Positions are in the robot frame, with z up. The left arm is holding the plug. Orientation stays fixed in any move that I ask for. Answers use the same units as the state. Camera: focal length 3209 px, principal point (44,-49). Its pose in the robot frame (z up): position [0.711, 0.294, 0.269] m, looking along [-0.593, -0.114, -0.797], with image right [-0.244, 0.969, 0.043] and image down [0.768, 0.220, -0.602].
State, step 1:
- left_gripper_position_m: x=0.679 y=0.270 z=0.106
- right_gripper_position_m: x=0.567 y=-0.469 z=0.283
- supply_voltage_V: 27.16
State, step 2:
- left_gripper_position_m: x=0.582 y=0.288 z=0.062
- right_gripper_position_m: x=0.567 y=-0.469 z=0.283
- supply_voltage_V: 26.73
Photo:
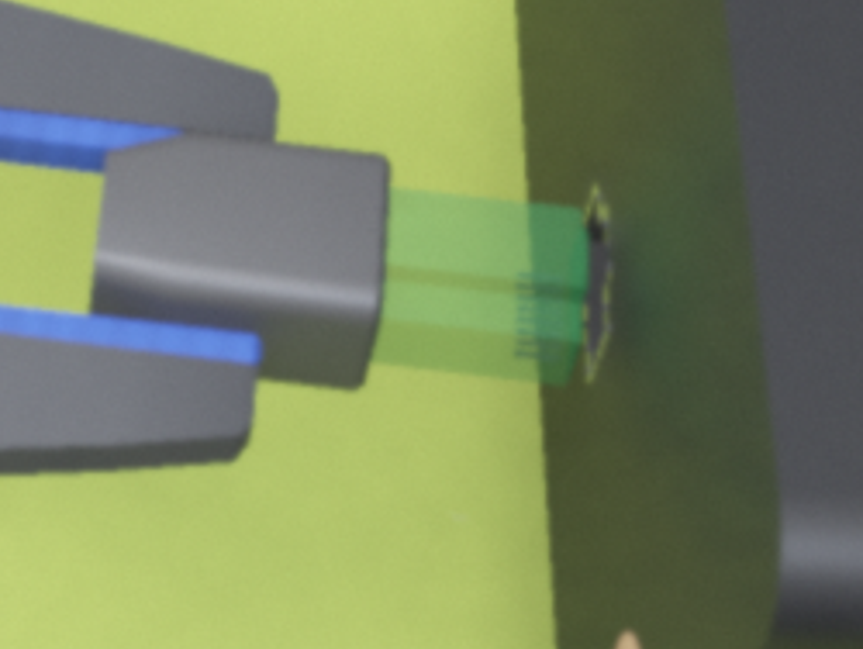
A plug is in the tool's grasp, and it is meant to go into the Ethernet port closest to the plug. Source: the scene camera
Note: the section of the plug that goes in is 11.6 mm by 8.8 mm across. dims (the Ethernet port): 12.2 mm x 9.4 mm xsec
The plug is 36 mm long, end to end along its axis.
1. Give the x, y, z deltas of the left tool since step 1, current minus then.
x=-0.097 y=0.018 z=-0.044

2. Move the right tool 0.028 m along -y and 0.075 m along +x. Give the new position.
x=0.642 y=-0.497 z=0.283
